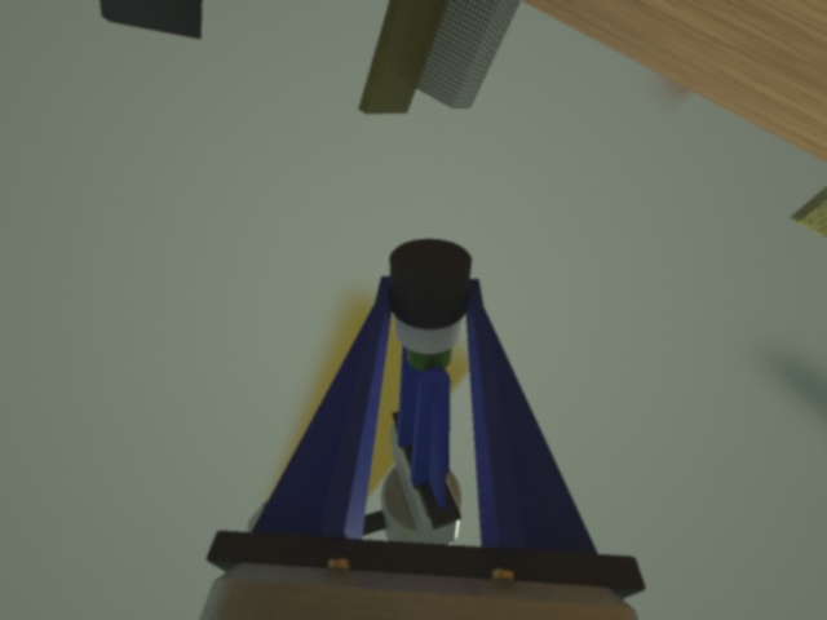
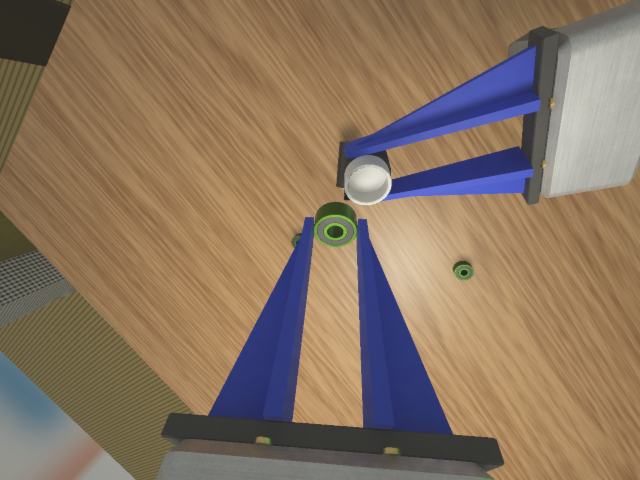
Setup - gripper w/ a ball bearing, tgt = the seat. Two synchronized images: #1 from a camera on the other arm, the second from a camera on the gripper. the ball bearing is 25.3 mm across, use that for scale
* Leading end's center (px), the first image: [429, 340]
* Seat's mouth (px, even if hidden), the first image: [427, 332]
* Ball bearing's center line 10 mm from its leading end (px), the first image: [429, 354]
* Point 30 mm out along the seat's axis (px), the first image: [426, 378]
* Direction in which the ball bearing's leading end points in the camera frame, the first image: [0.00, -0.82, -0.57]
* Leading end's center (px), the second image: [335, 218]
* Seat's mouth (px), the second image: [367, 186]
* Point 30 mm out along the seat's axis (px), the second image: [371, 214]
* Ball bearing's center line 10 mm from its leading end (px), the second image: [335, 229]
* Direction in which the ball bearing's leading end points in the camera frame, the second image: [0.07, -0.67, 0.73]
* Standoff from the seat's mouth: 23.2 mm
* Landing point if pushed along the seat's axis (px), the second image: [336, 197]
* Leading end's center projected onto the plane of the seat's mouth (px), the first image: [431, 306]
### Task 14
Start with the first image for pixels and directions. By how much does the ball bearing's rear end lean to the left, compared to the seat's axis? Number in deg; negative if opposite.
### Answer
0.0
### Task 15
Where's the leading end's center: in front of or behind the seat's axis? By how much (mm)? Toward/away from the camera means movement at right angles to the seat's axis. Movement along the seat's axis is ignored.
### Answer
Behind, 21.9 mm
